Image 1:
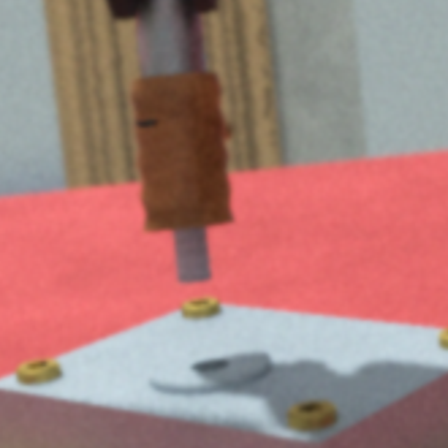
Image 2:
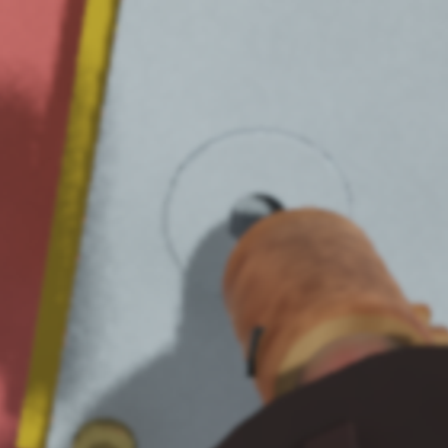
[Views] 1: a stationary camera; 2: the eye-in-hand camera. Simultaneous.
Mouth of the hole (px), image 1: [210, 364]
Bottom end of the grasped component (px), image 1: [194, 281]
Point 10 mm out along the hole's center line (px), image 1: [203, 297]
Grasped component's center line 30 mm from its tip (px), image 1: [174, 73]
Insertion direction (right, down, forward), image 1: [0.08, 0.98, 0.16]
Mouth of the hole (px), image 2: [258, 221]
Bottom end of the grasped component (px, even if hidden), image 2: [285, 249]
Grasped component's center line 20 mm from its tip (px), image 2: [331, 340]
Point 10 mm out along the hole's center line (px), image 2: [261, 267]
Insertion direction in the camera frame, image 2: [0.02, -0.42, 0.91]
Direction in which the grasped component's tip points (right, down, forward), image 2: [-0.11, -0.35, 0.93]
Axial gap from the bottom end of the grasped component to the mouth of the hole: 11.7 mm
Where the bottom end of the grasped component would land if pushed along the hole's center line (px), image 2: [280, 197]
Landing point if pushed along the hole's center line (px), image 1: [203, 359]
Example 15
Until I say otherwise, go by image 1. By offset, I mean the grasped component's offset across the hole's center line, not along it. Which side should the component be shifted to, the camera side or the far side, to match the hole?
The camera side, 3.0 mm.
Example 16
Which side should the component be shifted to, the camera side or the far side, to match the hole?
The camera side, 3.0 mm.
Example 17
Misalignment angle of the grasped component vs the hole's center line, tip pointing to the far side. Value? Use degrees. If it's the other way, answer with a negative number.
-9
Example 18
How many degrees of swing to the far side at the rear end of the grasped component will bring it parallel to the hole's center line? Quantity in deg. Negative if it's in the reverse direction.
-9
